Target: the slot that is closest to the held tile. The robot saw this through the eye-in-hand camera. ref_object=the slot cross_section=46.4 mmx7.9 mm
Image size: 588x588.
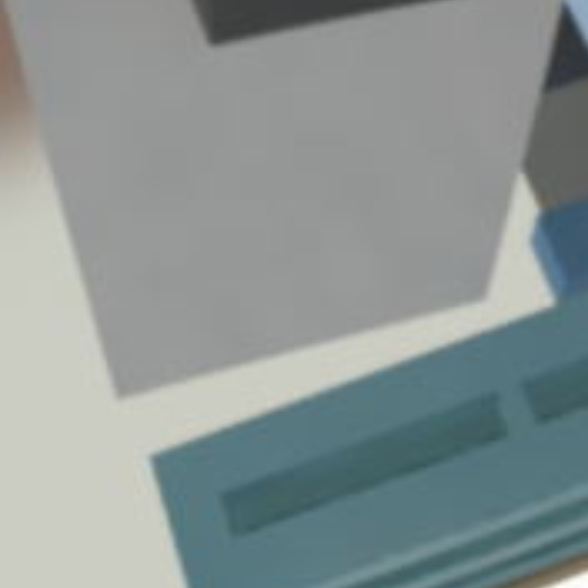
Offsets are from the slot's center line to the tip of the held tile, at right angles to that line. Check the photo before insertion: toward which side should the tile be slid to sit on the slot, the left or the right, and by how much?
The right, 2.2 mm
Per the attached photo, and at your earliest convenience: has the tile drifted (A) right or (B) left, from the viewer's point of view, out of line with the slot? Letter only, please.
B
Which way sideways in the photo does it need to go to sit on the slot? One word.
right
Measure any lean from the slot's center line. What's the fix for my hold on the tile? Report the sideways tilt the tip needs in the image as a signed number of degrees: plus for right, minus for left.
11°
